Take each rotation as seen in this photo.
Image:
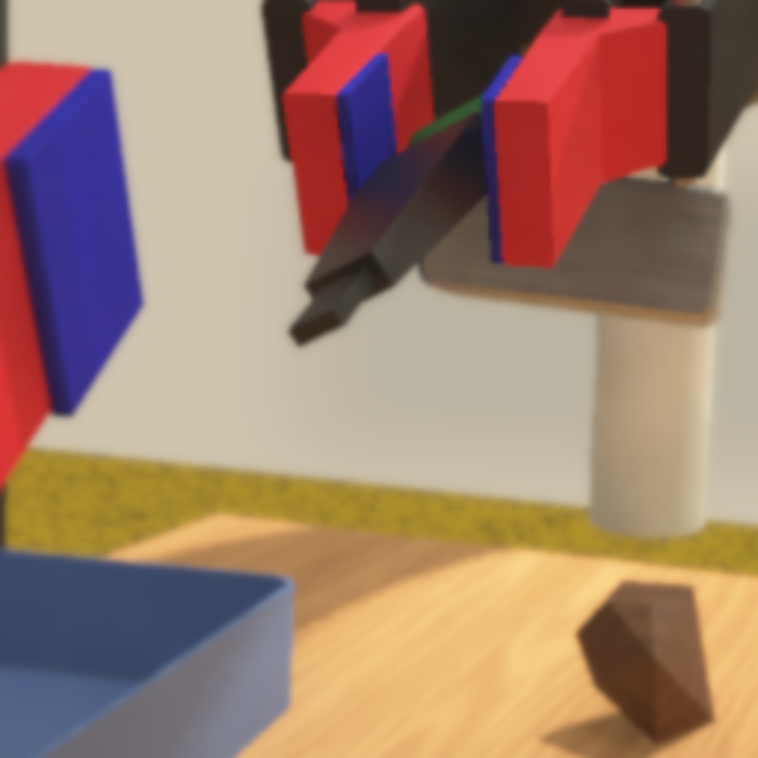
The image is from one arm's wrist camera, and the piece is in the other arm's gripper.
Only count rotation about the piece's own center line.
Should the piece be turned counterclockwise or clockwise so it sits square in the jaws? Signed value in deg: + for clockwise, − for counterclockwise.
29.1
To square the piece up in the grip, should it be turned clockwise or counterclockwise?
Clockwise
